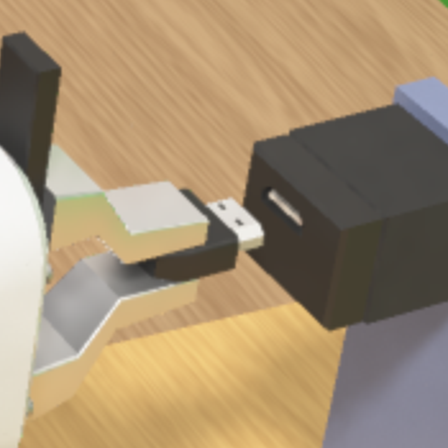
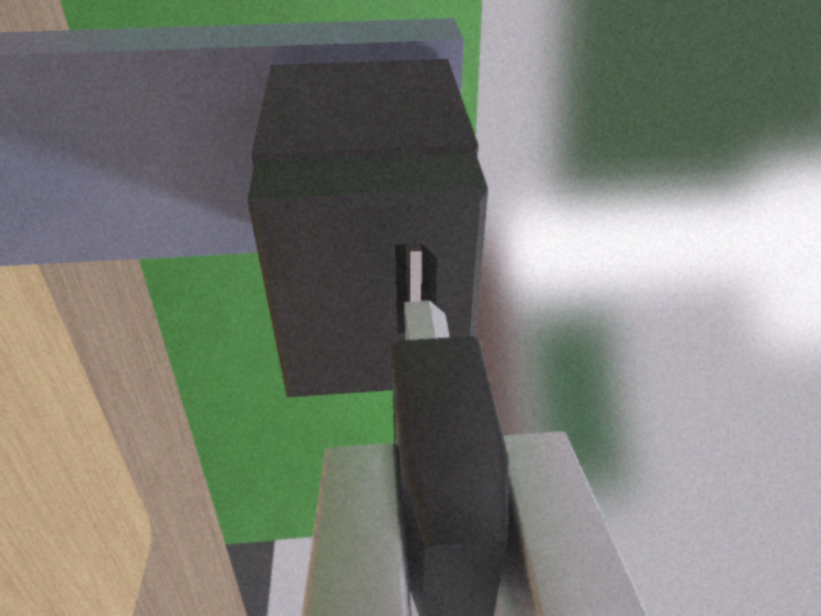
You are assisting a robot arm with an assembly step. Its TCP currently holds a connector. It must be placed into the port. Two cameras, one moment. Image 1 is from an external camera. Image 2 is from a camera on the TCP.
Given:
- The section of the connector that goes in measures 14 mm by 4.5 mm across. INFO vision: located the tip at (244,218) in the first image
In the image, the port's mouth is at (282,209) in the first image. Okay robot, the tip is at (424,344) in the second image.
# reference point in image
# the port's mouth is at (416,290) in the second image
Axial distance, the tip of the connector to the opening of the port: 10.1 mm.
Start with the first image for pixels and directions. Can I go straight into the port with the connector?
Yes. It's lined up and straight, so slide it straight in.
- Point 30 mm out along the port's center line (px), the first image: (169,238)
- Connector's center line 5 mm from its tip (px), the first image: (226,223)
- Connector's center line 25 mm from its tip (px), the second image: (454,545)
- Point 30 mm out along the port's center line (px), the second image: (445,493)
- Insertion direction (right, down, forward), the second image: [-0.08, -0.65, 0.75]
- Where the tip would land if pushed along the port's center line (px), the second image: (416,290)
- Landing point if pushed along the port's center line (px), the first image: (282,209)
